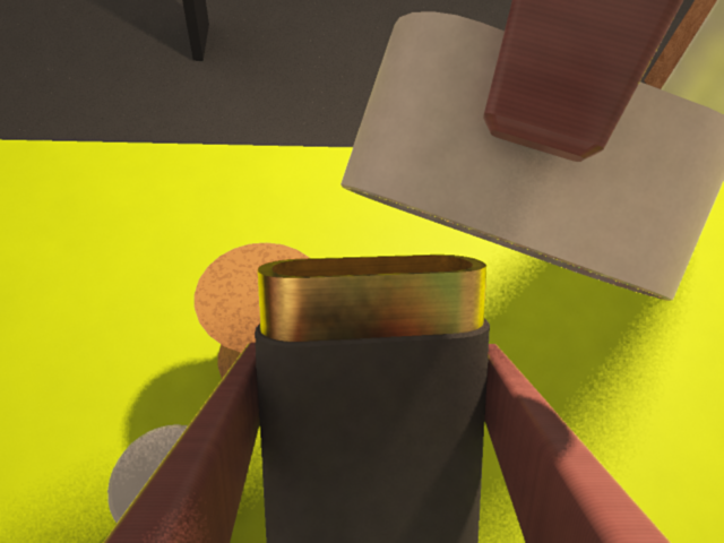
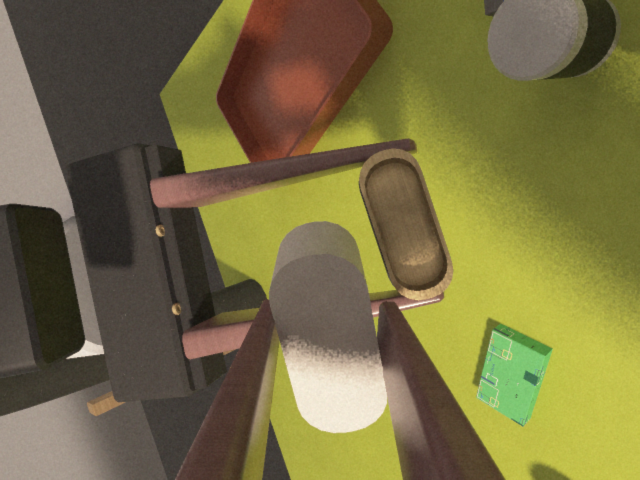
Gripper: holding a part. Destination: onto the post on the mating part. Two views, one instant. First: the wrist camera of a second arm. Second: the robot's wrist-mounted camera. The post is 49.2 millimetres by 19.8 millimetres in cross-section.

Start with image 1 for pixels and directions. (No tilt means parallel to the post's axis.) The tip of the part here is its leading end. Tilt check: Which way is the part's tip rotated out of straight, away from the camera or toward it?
The tip is rotated 9° toward the camera.

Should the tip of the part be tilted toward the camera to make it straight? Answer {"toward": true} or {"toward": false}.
{"toward": false}

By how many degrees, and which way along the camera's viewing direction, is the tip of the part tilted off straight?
9° toward the camera

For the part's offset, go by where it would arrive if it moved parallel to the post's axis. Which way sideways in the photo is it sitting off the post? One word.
right

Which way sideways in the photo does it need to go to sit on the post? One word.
left

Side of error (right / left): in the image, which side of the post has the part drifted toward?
Right

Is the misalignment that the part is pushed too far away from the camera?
No

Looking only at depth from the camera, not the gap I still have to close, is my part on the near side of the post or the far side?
It's on the near side.

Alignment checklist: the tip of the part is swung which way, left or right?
left
